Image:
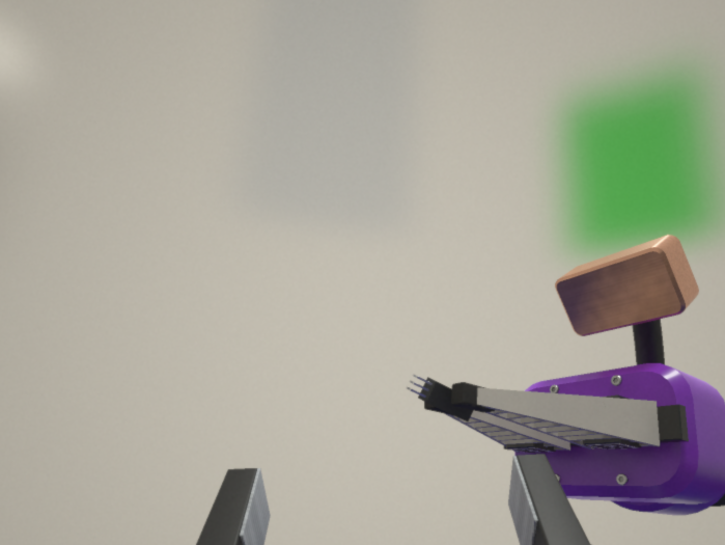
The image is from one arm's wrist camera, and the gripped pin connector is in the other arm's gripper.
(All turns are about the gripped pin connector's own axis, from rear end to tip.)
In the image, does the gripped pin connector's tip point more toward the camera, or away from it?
toward

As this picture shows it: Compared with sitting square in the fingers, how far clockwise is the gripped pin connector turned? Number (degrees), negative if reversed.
25

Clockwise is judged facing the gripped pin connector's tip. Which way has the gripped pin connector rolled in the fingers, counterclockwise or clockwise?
clockwise

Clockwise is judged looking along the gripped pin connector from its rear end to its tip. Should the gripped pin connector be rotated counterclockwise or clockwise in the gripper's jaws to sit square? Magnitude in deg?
25° clockwise
